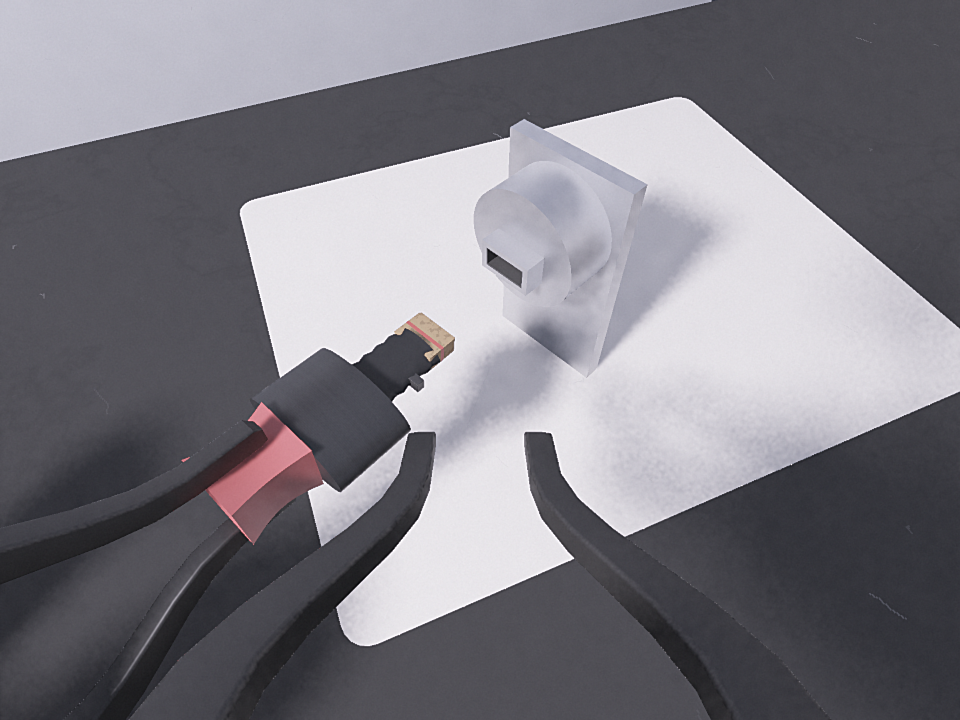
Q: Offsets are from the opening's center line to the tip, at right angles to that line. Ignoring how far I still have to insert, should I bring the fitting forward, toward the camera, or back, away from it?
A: I should bring it back.
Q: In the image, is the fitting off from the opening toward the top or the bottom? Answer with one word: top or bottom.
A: bottom
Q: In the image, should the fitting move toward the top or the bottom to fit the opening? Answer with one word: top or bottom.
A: top
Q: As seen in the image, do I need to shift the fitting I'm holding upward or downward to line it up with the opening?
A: upward
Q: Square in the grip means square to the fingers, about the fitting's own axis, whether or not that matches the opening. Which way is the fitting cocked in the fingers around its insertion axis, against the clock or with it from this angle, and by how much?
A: With the clock, 11°
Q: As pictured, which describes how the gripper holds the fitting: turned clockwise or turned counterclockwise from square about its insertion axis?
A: It's held turned clockwise from square.
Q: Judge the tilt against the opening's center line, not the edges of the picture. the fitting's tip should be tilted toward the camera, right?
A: yes
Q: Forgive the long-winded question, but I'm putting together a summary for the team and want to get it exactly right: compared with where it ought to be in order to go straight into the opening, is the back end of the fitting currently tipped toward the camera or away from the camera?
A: Toward
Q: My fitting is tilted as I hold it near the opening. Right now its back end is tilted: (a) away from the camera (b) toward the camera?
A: b
